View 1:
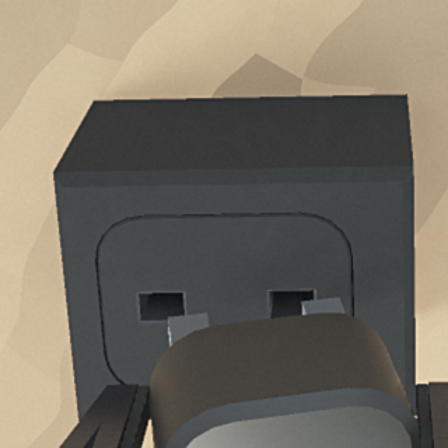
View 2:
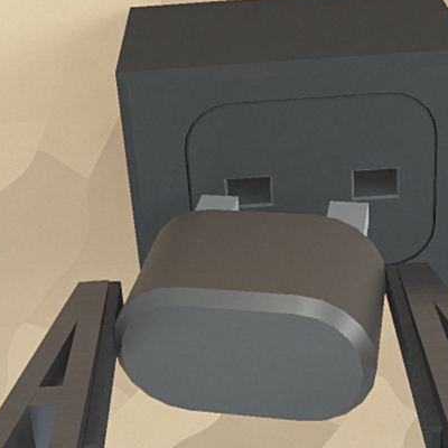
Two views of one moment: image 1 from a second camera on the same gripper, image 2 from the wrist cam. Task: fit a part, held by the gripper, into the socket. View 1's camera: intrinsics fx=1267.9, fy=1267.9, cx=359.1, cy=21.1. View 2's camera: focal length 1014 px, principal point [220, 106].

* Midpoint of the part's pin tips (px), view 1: [254, 316]
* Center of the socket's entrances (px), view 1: [226, 306]
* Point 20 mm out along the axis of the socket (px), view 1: [213, 373]
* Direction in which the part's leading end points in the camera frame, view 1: [-0.21, -0.29, 0.93]
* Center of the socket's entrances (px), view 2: [312, 188]
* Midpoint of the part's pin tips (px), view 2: [284, 207]
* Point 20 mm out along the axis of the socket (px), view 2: [323, 251]
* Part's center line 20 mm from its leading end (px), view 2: [265, 274]
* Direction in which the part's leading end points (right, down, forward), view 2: [0.20, -0.42, 0.88]
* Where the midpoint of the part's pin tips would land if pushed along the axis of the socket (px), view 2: [282, 193]
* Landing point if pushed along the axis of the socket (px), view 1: [257, 302]
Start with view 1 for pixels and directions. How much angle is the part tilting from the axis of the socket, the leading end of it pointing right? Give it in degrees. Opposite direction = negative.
-12
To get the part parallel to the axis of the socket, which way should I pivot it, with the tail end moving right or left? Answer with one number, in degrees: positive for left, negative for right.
12
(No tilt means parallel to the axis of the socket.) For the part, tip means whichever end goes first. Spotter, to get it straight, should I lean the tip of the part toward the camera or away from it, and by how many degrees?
Toward the camera, 2°
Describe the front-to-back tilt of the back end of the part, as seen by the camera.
Leaning toward the camera
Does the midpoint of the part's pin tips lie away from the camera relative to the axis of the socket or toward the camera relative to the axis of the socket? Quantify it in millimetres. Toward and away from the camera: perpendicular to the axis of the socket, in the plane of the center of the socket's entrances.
2 mm toward
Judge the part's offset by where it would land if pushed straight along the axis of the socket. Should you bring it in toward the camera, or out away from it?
Out away from it
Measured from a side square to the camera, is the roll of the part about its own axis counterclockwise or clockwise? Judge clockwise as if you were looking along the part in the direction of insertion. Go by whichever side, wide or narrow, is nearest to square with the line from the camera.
Clockwise
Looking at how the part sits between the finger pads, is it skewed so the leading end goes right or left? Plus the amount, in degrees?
12 degrees left
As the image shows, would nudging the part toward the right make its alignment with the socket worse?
Yes
